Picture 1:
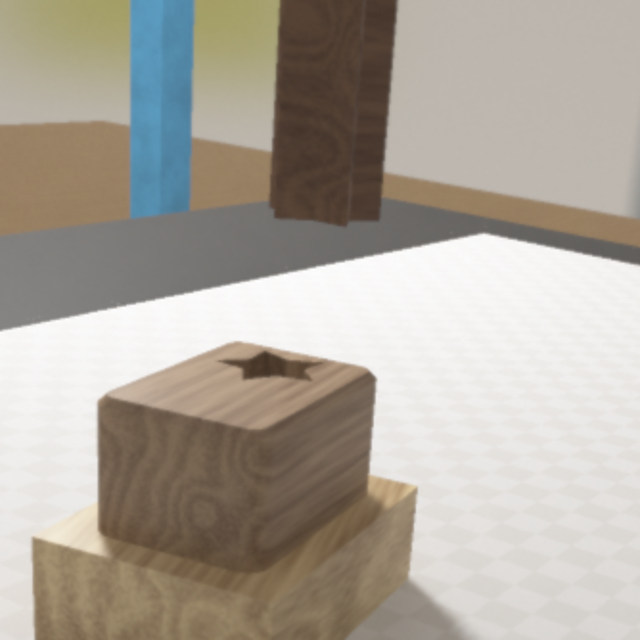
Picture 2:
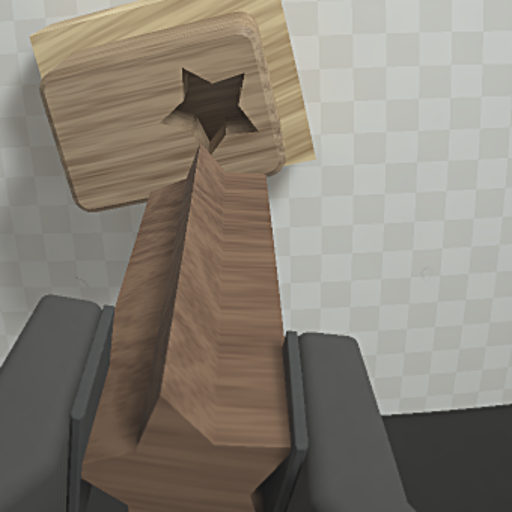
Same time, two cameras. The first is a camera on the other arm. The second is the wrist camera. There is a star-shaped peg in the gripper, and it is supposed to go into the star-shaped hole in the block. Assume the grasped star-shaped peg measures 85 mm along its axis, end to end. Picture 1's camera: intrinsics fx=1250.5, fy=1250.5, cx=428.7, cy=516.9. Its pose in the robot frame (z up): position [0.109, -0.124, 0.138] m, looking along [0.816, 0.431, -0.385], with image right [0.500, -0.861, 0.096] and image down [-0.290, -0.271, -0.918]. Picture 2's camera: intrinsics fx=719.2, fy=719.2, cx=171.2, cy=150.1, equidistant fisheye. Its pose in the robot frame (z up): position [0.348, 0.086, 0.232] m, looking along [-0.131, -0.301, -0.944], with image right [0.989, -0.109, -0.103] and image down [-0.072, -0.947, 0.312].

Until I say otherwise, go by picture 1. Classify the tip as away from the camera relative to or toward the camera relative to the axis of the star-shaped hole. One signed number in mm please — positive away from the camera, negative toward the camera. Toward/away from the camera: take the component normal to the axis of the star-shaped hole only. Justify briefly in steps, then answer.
Picture 1: tip at (320, 216), star-shaped hole at (272, 366)
Picture 2: tip at (210, 200), star-shaped hole at (210, 111)
Let g be the gap along the axis, d the offset away from picture 1's camera, and s the offset to the right in picture 1
s ≈ 8.7 mm
In picture 1 it looks 32.6 mm out along the axis: 0.96 g + 0.28 d = 32.6
In picture 2 it looks 18.3 mm out along the axis: 0.27 g - 0.75 d + 0.6 s = 18.3
Solving: g = 35.3 mm, d = -4.7 mm
Final answer: -4.7
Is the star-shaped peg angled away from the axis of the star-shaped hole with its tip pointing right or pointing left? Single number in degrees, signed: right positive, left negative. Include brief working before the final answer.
Tip at (320, 216)
30 mm back along its center line: (330, 68)
If it were straight, that would be at (329, 69)
The difference has a component of 0.7 px right
At about 4.89 px/mm, that's 0.7 / 4.89 = 0.1 mm
Its rear end leans asin(0.1 / 30) = 0° that way
Final answer: 0
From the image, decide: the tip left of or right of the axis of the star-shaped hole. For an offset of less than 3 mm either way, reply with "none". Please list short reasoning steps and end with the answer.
Tip at (320, 216), star-shaped hole at (272, 366)
Gap along the axis ≈ 35.5 mm
Pushed straight in, it lands at (310, 375)
Its miss has a component of 38.8 px right
Scale that way ≈ 4.43 px/mm
Offset = 38.8 / 4.43 = 8.8 mm
Final answer: Right
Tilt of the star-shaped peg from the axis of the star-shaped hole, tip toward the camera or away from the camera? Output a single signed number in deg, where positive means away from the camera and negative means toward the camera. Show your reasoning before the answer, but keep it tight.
If it were straight, the star-shaped peg would be seen about 80° from end-on
It's seen about 82° from end-on
Its rear end leans 82 - 80 = 2° away from the camera, so its tip points toward the camera
Final answer: -2
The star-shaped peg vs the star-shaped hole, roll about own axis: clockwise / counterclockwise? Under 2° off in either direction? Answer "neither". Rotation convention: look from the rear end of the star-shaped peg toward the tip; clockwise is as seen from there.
Clockwise
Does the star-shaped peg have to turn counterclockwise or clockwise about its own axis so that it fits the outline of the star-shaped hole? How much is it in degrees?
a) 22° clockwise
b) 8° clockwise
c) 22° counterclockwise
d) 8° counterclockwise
c
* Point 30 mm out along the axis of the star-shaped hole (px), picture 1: (278, 234)
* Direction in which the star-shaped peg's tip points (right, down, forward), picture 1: [-0.10, 0.93, 0.36]
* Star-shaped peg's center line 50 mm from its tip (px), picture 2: (200, 324)
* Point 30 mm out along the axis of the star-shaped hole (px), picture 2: (203, 148)
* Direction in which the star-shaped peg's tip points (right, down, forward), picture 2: [0.08, -0.30, 0.95]
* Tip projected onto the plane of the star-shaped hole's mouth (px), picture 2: (218, 148)
